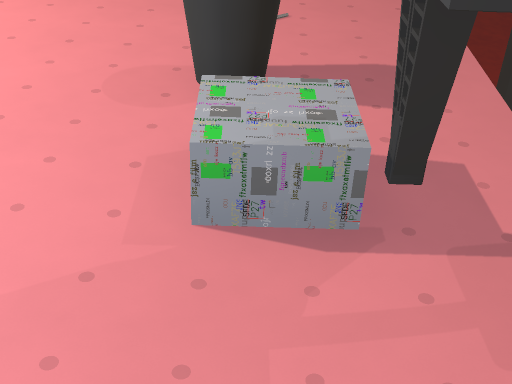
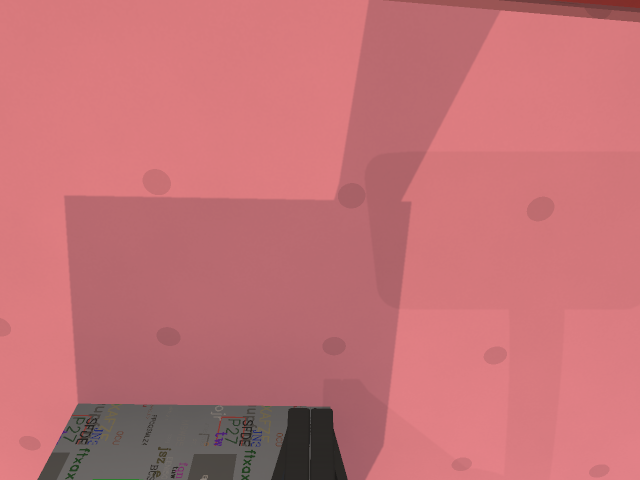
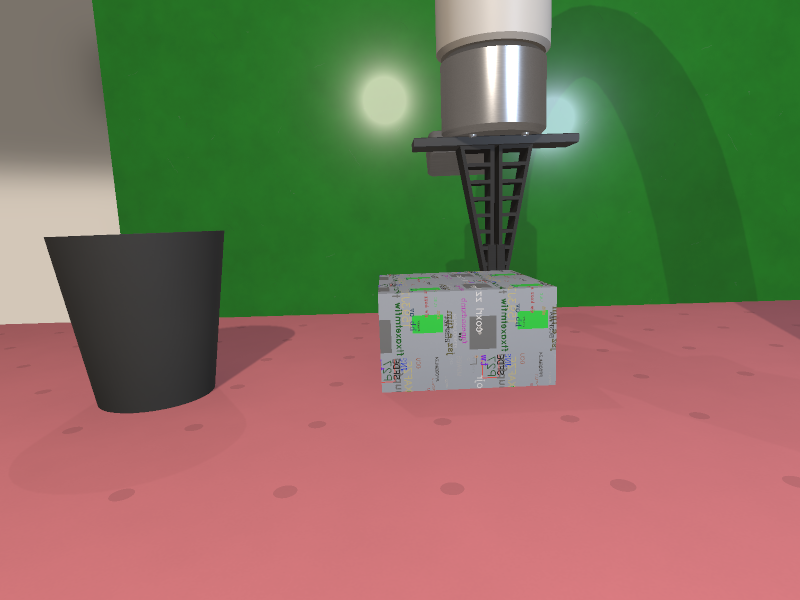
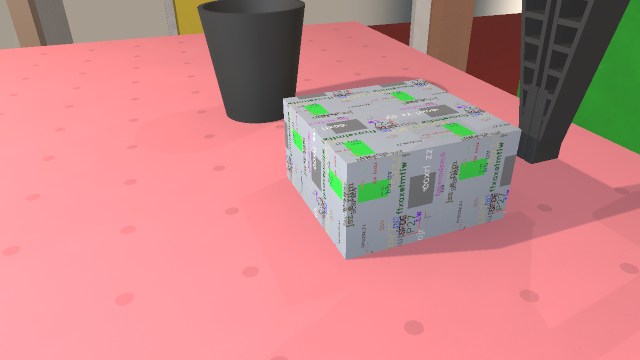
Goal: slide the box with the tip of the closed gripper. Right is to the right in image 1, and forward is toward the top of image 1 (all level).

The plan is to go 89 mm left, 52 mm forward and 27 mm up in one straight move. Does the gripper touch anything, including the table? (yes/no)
yes
